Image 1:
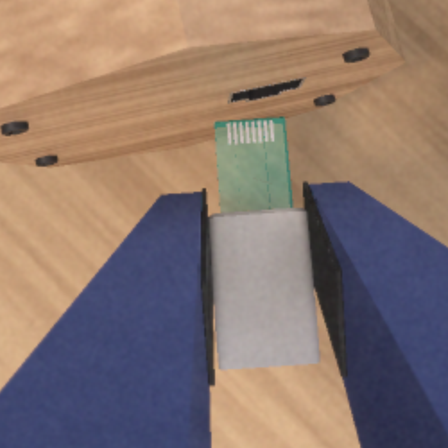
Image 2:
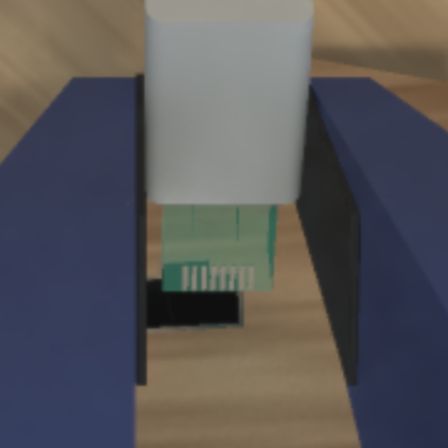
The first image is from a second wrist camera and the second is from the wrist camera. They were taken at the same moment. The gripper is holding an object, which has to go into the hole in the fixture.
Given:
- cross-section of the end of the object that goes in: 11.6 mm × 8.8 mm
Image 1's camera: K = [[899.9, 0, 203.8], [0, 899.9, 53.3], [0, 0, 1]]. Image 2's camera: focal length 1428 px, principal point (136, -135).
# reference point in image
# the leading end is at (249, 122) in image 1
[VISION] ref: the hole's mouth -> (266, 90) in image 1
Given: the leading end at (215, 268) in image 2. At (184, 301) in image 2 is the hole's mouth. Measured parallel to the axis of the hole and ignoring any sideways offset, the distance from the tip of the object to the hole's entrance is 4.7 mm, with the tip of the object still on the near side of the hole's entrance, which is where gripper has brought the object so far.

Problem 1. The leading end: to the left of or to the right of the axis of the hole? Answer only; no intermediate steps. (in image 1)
Left
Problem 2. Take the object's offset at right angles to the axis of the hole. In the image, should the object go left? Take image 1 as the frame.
No
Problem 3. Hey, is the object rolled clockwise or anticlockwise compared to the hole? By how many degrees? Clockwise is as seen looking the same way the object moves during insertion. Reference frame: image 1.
Anticlockwise, 3.0°
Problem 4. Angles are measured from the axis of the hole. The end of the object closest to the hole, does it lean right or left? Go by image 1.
It leans right.
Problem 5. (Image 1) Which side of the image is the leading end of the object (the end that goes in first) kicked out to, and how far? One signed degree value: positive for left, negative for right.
-8.8°
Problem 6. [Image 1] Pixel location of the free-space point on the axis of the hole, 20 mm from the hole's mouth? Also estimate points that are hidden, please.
(295, 207)
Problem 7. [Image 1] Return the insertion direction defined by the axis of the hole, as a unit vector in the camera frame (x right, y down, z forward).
[-0.22, -0.94, 0.25]
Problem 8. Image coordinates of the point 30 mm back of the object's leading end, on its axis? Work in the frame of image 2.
(224, 51)
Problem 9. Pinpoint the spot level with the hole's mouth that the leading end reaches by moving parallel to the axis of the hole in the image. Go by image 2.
(221, 298)
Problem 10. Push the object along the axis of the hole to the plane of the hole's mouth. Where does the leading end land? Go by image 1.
(242, 95)
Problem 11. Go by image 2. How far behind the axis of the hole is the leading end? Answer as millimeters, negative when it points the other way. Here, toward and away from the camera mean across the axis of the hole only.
-0.5
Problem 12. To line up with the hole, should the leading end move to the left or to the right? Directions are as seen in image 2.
Left
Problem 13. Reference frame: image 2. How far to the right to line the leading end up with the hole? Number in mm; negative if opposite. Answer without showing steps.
-4.0
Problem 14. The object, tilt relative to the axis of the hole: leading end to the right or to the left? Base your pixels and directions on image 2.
Left
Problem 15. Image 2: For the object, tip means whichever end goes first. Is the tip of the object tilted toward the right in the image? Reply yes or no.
no
